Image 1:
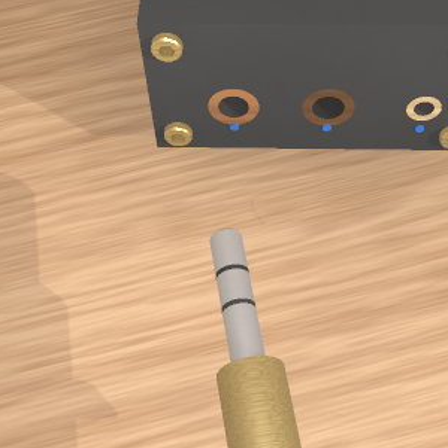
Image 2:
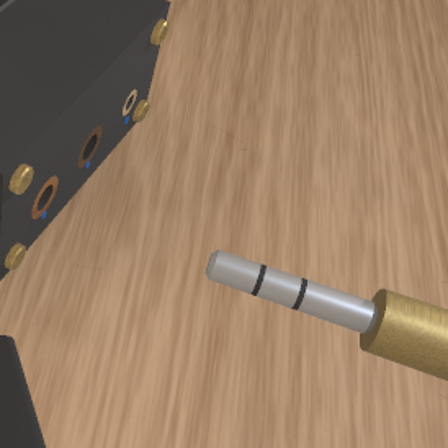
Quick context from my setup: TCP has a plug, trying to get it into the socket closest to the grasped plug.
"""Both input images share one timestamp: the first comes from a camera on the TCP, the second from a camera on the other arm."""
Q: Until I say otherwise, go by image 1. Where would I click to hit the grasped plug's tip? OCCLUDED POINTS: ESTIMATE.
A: (225, 234)

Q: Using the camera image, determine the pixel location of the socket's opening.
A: (233, 107)

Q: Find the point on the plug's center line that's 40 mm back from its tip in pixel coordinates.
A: (260, 423)

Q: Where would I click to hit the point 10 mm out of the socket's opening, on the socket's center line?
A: (231, 142)

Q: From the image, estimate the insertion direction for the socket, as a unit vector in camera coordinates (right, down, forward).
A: [0.04, -0.88, 0.48]

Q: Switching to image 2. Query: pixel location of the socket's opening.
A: (44, 197)

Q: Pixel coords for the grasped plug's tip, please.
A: (208, 262)

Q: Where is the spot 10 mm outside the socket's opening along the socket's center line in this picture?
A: (82, 217)

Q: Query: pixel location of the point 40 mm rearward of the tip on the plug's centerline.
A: (433, 340)

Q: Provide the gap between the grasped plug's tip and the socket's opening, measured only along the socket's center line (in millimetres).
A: 38 mm

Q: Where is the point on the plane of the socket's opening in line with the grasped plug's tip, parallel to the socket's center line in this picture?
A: (47, 180)

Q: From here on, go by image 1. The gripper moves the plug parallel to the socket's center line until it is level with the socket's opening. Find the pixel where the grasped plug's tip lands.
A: (233, 88)

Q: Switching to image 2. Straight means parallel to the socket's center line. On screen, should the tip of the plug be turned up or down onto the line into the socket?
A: up

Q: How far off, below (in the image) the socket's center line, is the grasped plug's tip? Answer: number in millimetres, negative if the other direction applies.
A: -4

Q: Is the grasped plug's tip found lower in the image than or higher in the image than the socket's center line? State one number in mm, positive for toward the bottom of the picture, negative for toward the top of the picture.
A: -4

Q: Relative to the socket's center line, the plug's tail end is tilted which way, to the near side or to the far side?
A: far side

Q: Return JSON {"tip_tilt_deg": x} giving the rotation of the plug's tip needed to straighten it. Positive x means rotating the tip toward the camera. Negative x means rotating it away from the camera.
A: {"tip_tilt_deg": -7.0}

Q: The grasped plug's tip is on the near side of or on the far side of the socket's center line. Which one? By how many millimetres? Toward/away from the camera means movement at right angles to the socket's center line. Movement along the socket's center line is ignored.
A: near side, 4 mm

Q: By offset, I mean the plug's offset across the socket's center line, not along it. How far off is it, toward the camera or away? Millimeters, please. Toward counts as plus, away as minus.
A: +4 mm

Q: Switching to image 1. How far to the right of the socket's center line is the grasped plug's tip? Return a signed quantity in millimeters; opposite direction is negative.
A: 0
